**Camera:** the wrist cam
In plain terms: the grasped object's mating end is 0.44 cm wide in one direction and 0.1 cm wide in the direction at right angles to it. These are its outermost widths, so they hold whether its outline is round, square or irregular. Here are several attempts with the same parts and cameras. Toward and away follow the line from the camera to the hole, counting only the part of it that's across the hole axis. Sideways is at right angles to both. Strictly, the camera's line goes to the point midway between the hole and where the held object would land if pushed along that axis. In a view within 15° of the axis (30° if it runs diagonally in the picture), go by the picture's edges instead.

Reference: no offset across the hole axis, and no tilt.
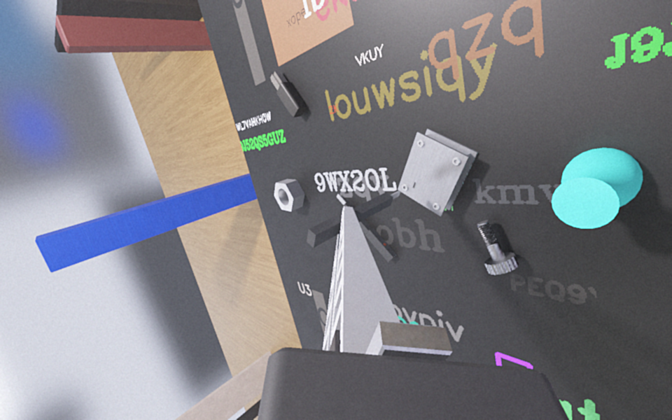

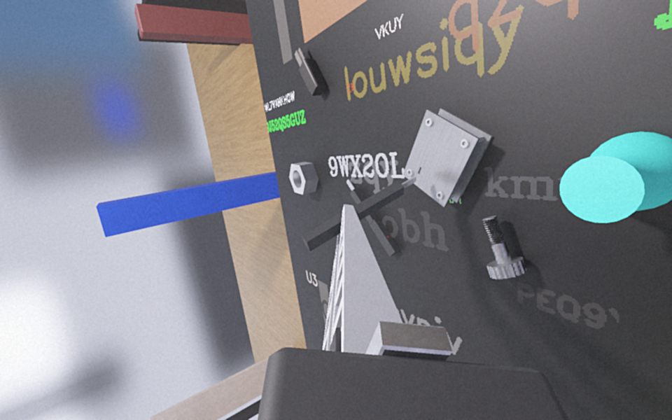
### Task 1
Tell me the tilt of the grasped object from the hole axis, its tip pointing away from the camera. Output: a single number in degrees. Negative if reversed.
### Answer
-14.7

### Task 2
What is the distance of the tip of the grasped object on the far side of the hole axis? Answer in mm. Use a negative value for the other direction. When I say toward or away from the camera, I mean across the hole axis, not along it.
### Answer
-4

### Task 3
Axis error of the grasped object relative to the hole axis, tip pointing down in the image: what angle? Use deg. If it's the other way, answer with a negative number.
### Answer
-14.6
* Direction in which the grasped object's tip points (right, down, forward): [0.83, -0.48, 0.28]

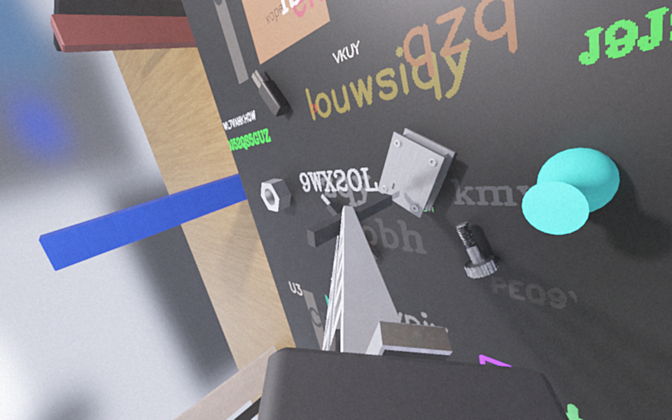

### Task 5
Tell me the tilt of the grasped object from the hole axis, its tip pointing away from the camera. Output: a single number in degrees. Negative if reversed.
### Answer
1.2

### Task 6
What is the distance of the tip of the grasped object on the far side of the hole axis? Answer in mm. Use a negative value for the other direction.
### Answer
-5

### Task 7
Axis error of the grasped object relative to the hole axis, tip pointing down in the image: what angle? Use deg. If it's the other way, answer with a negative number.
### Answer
0.9
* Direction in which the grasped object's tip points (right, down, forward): [0.70, -0.33, 0.63]

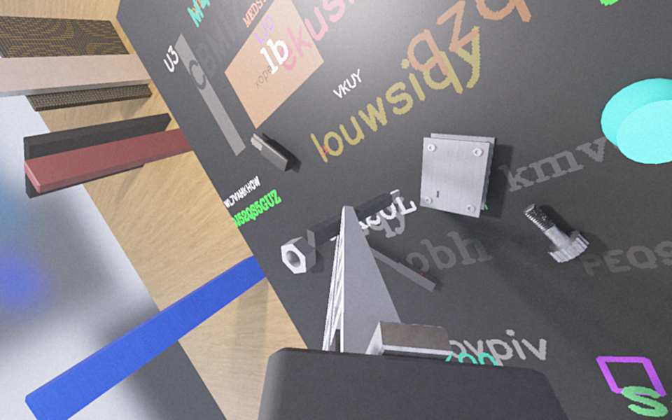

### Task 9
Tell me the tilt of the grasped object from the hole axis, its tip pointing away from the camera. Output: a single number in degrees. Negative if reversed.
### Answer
-5.5

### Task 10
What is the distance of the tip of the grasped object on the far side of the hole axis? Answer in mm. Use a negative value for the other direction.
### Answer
17

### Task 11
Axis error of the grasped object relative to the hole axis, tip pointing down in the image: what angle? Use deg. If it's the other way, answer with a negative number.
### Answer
7.5
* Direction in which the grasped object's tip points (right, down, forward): [0.70, -0.33, 0.63]

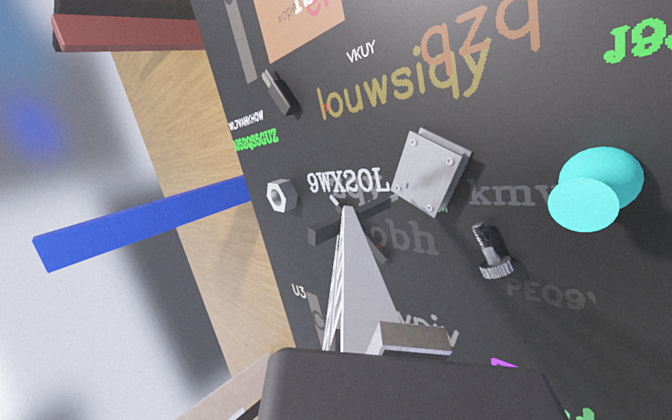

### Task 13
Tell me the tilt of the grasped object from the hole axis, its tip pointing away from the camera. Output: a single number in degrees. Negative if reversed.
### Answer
2.6

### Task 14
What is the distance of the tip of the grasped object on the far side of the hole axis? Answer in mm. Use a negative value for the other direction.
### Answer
4

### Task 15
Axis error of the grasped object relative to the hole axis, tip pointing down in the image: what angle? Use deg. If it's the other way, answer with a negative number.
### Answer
1.4
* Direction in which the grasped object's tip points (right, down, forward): [0.69, -0.30, 0.66]

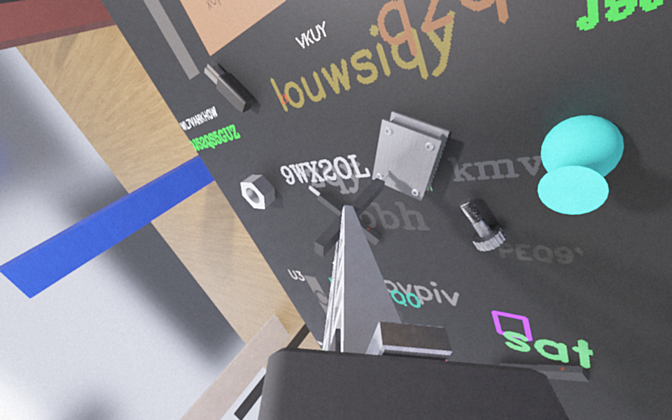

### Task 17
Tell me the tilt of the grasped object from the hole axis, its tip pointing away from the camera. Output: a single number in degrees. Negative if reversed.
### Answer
-0.3

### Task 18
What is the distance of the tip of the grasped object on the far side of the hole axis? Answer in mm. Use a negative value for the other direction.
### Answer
0
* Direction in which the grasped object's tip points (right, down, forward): [0.56, -0.57, 0.60]

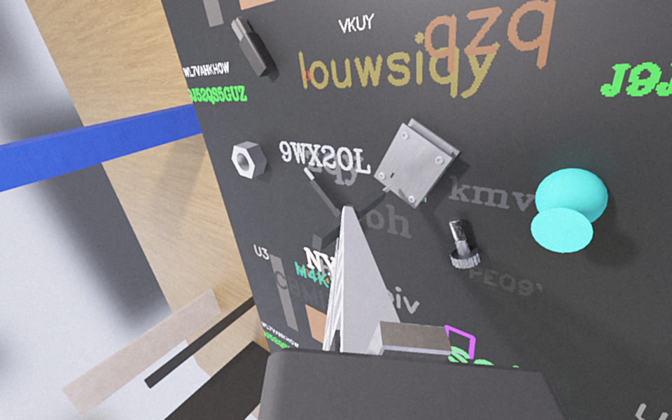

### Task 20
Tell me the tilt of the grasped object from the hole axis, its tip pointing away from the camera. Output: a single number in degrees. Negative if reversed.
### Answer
1.6

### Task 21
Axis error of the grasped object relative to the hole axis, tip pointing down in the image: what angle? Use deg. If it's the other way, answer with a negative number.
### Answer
0.0
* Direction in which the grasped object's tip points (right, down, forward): [0.59, -0.41, 0.69]

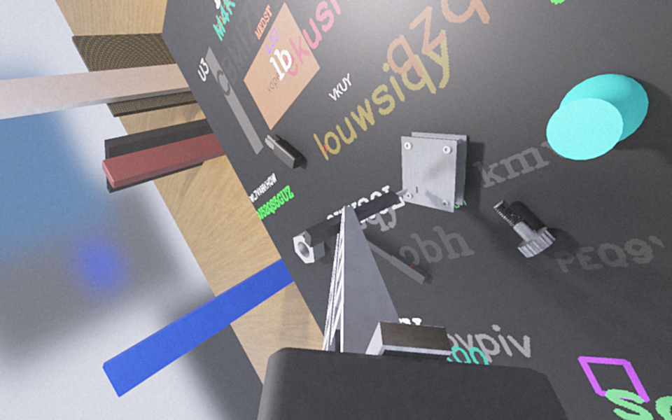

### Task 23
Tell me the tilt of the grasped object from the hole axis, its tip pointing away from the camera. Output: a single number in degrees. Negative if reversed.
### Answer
-6.6

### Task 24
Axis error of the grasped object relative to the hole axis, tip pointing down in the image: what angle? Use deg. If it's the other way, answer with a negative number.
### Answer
4.3
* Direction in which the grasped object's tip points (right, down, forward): [0.78, -0.35, 0.52]
